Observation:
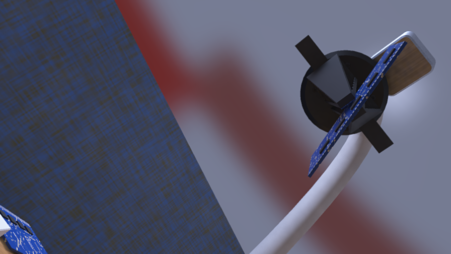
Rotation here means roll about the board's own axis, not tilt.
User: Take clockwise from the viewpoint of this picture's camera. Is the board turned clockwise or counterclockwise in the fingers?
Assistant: counterclockwise

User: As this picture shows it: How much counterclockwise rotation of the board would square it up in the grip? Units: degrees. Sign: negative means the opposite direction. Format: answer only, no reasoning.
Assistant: -19

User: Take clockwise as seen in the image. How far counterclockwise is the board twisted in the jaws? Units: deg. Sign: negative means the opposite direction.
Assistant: 19
